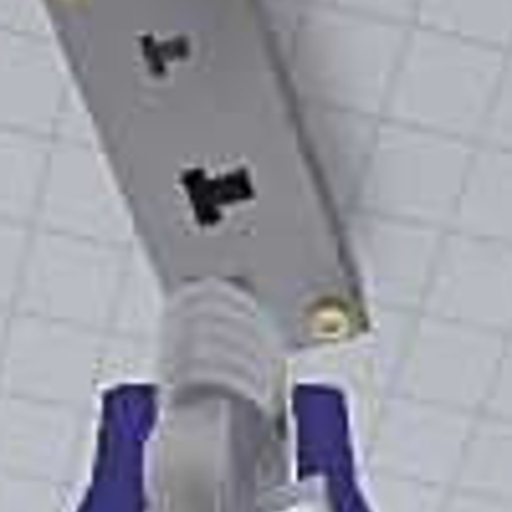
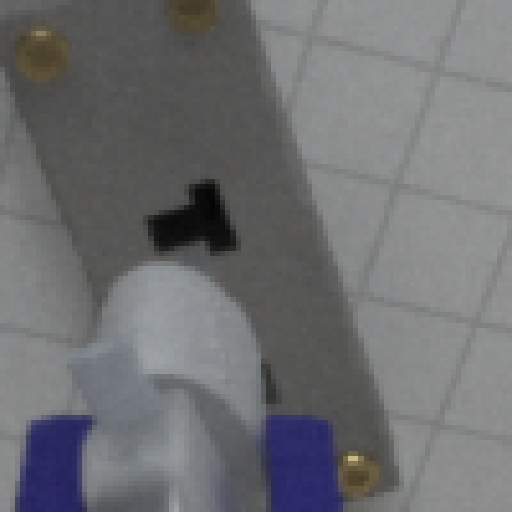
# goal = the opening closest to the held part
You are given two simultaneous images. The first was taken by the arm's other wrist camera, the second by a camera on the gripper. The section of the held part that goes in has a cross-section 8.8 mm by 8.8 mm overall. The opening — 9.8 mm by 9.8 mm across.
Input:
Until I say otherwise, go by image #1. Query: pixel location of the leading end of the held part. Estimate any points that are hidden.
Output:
[224, 292]

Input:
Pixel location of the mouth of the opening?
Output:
[220, 191]

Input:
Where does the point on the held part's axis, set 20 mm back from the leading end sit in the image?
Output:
[223, 378]

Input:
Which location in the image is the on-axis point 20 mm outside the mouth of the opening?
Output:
[219, 258]

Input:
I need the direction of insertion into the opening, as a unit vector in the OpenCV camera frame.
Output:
[0.00, -0.34, 0.94]

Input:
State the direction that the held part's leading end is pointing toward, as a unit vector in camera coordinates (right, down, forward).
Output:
[0.00, -0.34, 0.94]

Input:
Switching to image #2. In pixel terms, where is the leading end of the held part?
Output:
[182, 292]

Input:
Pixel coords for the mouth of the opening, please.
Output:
[189, 225]

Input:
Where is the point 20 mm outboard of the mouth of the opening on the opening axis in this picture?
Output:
[189, 299]

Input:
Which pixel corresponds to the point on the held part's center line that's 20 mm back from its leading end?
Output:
[182, 385]

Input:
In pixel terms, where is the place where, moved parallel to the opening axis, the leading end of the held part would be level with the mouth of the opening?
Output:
[182, 203]

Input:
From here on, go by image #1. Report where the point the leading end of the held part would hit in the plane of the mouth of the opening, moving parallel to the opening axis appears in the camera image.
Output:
[225, 208]

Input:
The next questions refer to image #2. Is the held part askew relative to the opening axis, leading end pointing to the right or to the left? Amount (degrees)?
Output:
0 degrees

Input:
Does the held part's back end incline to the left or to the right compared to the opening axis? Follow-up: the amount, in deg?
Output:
0 degrees

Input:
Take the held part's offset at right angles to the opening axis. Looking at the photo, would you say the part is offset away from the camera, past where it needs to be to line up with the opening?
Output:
No

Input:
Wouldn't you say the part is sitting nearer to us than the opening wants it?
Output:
Yes

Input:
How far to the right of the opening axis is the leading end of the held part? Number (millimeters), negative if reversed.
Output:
-1

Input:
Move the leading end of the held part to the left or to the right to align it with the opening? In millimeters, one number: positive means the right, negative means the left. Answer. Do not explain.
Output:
1

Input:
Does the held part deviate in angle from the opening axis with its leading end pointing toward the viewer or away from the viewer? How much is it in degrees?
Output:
0 degrees
